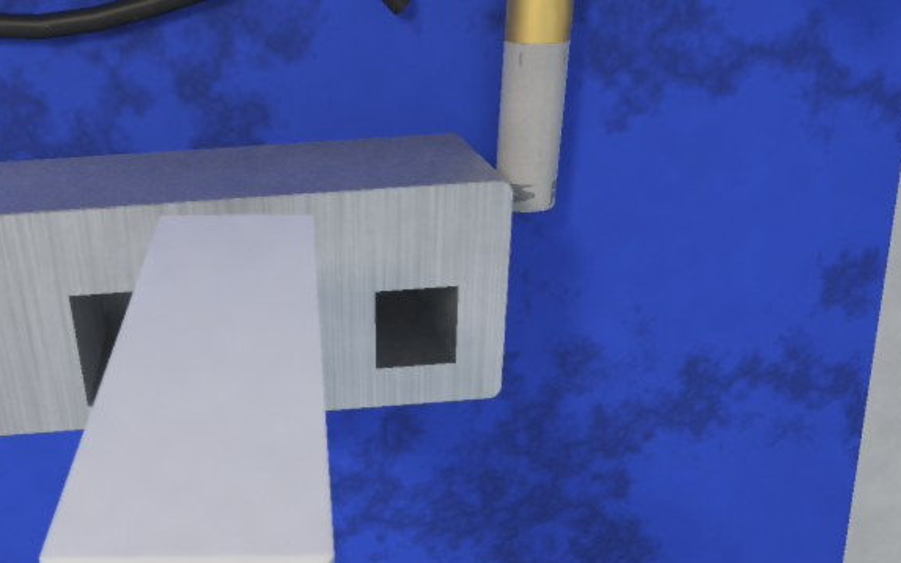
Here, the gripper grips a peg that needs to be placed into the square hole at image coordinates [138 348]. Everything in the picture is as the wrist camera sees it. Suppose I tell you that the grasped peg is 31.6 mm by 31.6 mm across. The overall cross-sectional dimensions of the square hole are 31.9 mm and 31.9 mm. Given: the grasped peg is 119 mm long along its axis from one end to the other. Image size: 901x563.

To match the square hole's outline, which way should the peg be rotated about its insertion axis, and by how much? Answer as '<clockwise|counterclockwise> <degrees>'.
counterclockwise 2

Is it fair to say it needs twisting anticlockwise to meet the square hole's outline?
Yes

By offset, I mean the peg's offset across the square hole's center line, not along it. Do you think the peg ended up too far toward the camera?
Yes

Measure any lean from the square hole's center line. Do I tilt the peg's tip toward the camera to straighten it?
No.

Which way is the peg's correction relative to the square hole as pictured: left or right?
Left

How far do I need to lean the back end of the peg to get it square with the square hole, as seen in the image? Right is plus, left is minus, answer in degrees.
4°

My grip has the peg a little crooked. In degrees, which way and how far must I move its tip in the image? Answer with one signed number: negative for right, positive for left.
4°

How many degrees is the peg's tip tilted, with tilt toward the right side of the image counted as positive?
4°
